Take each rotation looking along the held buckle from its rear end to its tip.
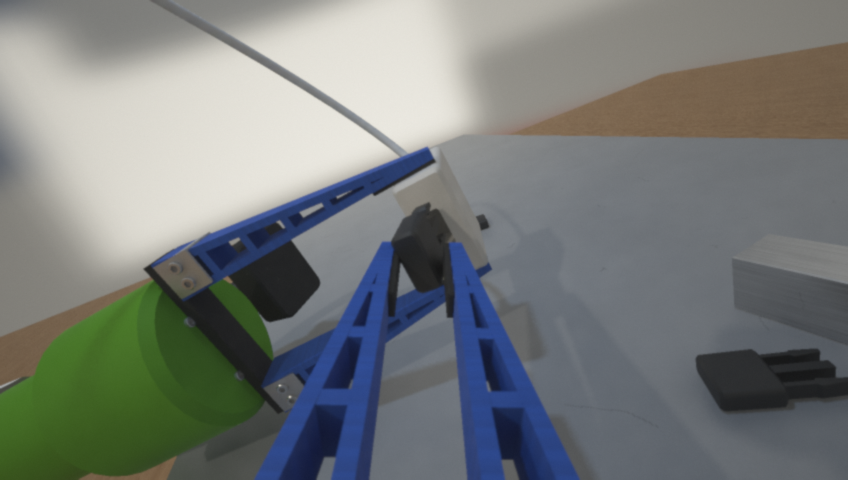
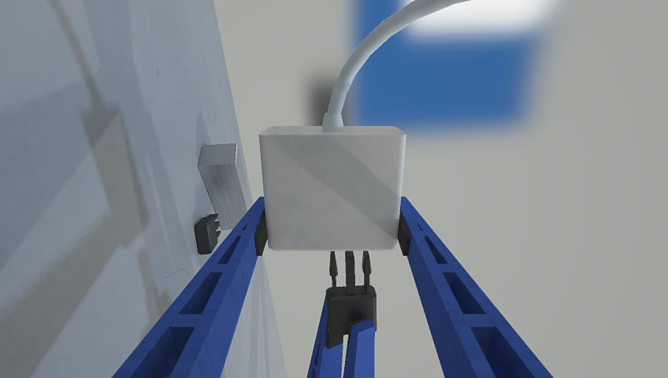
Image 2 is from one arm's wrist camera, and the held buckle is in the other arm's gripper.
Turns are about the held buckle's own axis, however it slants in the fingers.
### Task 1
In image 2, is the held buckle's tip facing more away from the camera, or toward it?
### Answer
Toward

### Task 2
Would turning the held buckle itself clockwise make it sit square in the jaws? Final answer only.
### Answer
Yes
